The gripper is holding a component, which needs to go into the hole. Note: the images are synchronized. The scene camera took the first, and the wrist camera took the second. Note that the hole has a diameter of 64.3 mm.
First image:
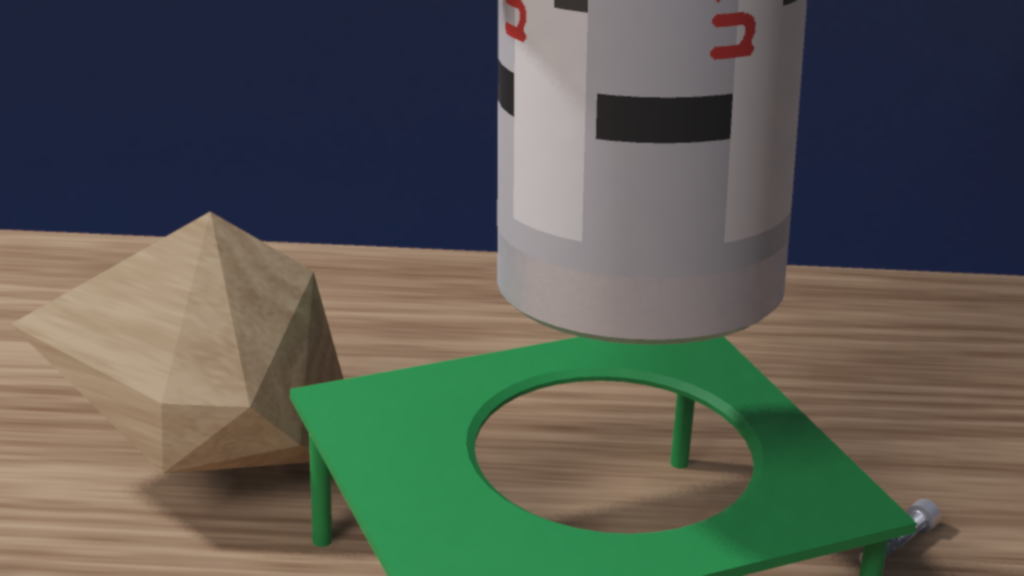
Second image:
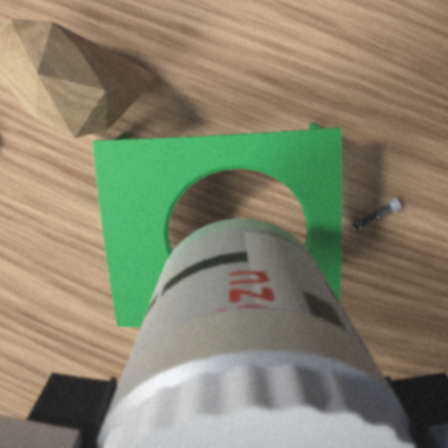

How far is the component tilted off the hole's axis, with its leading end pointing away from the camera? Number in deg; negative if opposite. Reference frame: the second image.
6
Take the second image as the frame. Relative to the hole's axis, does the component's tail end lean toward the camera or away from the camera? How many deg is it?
toward, 6°
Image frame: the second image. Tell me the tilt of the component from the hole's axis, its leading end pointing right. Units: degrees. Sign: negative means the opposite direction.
-1
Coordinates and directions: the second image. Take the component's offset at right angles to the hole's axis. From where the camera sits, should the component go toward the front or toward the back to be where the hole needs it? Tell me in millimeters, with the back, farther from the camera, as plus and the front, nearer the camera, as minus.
-6.3 mm
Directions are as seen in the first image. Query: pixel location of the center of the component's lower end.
[640, 290]
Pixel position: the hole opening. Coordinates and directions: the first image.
[614, 444]
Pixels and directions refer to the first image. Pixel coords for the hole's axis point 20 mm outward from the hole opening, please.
[620, 369]
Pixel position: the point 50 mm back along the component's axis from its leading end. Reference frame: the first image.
[649, 62]
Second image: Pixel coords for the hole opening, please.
[237, 236]
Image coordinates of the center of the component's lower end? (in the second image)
[240, 293]
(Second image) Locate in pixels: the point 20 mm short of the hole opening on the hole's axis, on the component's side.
[238, 254]
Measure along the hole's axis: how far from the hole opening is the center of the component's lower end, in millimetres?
43.4 mm
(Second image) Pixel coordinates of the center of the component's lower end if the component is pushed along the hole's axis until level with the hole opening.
[238, 248]
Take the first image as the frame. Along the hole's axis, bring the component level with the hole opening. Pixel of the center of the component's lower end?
[626, 458]
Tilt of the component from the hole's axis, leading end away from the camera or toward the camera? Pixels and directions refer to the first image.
toward
